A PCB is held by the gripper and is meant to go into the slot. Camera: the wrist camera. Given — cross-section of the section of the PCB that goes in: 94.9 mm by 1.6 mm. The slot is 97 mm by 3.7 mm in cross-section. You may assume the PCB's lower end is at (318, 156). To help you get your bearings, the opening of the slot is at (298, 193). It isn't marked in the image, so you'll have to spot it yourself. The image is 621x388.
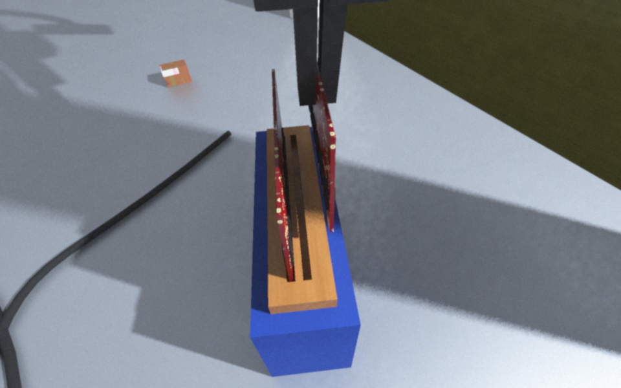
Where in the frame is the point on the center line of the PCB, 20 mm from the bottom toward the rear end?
(317, 124)

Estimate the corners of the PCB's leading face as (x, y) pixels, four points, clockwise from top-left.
(308, 108), (311, 107), (332, 227), (328, 227)

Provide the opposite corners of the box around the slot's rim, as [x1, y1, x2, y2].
[290, 135, 311, 279]

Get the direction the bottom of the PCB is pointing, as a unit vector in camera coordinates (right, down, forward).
[0.04, 0.66, 0.75]

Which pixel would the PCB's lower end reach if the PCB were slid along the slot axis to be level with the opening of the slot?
(318, 172)

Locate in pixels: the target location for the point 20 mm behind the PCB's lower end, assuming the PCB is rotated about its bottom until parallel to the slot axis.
(317, 124)

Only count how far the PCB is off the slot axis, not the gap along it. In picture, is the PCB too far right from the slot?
Yes

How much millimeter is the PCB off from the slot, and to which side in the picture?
11.1 mm to the right

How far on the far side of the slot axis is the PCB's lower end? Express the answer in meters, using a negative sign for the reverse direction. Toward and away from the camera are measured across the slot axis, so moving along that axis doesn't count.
0.0140

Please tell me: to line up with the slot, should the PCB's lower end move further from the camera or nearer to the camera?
nearer

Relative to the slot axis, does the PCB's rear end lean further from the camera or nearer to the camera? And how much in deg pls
0 degrees
